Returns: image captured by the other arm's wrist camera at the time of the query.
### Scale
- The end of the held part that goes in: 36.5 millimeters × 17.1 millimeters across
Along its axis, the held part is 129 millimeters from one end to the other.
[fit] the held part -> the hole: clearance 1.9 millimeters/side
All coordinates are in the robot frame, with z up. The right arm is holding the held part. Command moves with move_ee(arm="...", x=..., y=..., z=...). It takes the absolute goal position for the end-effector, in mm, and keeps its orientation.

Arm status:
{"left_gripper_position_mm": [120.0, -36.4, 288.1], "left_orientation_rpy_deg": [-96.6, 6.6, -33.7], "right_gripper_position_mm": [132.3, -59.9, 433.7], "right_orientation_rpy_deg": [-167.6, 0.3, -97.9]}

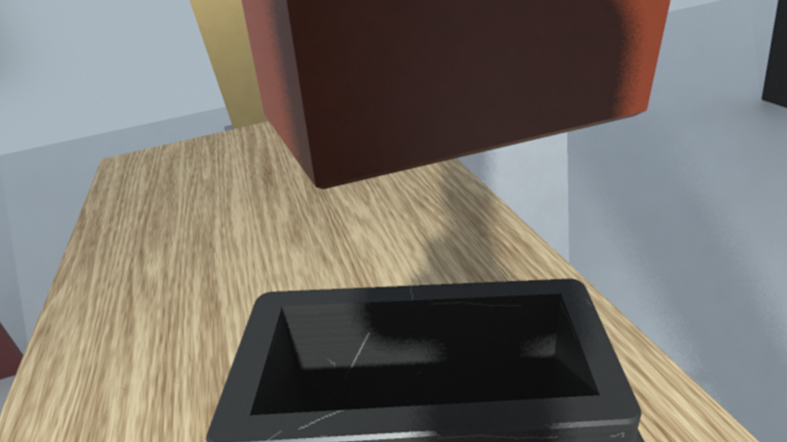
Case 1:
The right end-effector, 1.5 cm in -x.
move_ee(arm="right", x=117.3, y=-59.9, z=433.7)
